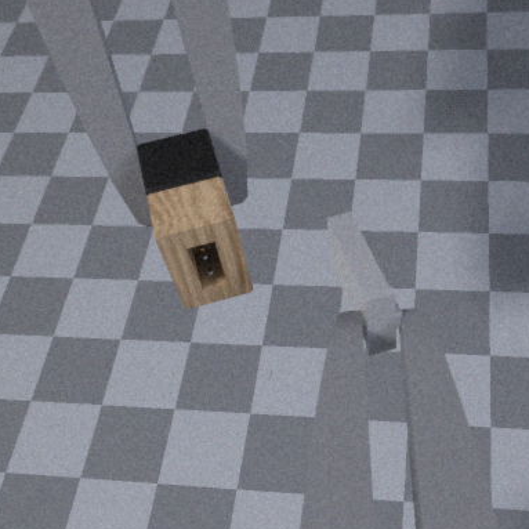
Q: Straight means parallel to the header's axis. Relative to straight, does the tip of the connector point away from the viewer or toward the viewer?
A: away
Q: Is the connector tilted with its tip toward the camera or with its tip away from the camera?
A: It's tilted 10° with its tip away from the camera.
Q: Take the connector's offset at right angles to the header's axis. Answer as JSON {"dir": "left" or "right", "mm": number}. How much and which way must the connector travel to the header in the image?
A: {"dir": "left", "mm": 27.7}
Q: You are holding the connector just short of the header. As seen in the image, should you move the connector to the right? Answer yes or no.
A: No
